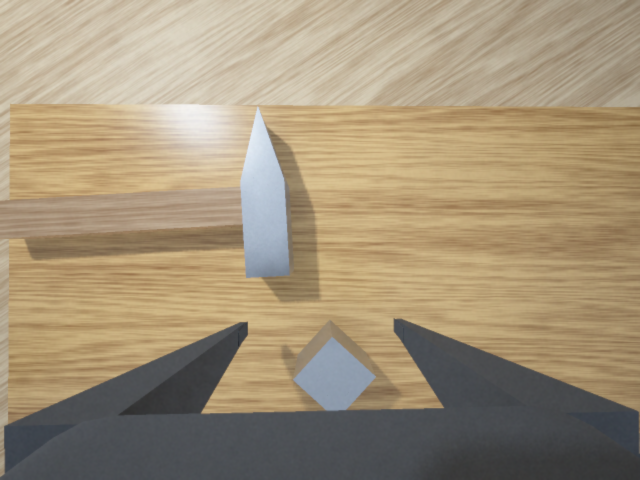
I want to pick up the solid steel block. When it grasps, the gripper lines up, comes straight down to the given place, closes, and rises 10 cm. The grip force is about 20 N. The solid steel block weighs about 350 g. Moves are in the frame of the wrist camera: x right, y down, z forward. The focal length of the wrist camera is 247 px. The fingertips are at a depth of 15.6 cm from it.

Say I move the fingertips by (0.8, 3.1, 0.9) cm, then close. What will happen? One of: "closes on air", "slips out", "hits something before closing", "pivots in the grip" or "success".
success

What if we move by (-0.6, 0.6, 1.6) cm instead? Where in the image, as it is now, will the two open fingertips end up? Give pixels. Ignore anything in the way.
(245, 328) and (378, 325)

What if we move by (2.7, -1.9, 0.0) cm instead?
(291, 297) and (436, 294)

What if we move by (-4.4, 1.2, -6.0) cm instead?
(88, 415) and (326, 410)
